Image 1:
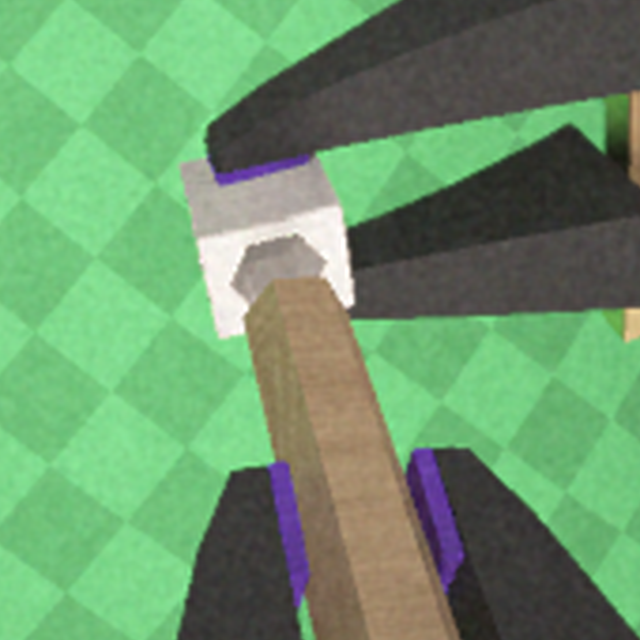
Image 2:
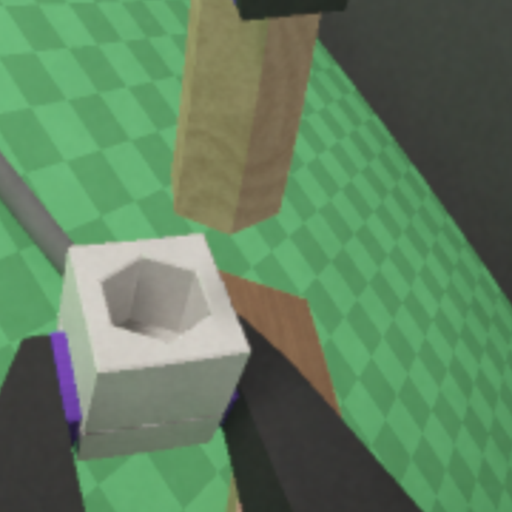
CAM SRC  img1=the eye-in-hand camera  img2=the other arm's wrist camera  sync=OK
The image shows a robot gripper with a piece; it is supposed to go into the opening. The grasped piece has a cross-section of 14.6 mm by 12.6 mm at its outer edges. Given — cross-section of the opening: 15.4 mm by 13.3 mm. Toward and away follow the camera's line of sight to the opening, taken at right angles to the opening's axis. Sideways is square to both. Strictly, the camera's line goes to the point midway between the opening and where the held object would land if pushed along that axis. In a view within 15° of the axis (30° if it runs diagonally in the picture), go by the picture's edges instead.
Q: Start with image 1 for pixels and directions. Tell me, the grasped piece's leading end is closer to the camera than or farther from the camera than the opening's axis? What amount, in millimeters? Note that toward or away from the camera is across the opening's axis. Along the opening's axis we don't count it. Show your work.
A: Image 1: tip at (294, 313), opening at (279, 274)
Image 2: tip at (224, 193), opening at (156, 296)
Let g be the gap along the axis, d the offset away from image 1's camera, and s the offset to the right in image 1
s ≈ 0.3 mm
In image 1 it looks 5.8 mm out along the axis: 0.61 g + 0.8 d = 5.8
In image 2 it looks 13.7 mm out along the axis: 0.66 g - 0.39 d - 0.64 s = 13.7
Solving: g = 17.5 mm, d = -6.1 mm
=> 6.1 mm closer

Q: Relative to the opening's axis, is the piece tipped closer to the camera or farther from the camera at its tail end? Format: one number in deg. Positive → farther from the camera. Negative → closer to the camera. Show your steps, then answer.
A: Tip at (294, 313)
50 mm back along its center line: (380, 612)
If it were straight, that would be at (393, 597)
The difference has a component of 11.1 px farther from the camera
At about 5.22 px/mm, that's 11.1 / 5.22 = 2.1 mm
Its tail end leans asin(2.1 / 50) = 2° that way, so its tip points closer to the camera
=> 2

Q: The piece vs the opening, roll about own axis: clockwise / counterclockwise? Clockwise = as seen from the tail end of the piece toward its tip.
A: Clockwise

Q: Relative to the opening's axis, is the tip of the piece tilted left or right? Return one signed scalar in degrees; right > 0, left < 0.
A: 2
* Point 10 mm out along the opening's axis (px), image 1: (292, 313)
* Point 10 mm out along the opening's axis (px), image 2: (168, 244)
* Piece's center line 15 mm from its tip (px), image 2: (241, 91)
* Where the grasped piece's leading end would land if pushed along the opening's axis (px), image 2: (197, 288)
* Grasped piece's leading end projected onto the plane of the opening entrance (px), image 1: (270, 244)

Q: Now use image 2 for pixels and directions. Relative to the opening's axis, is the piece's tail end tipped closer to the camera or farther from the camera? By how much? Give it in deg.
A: 0°
